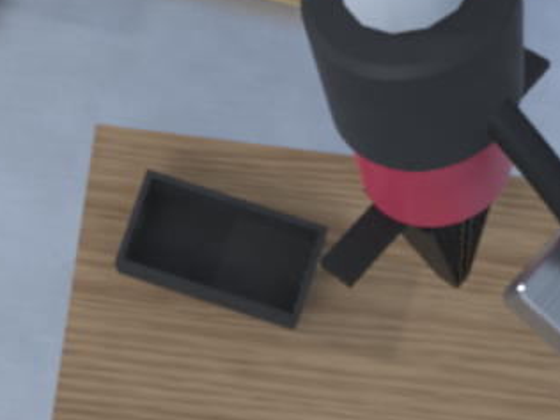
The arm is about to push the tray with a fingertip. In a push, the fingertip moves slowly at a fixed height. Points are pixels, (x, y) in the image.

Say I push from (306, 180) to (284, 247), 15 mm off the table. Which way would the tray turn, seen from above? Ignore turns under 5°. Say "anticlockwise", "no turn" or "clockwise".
clockwise
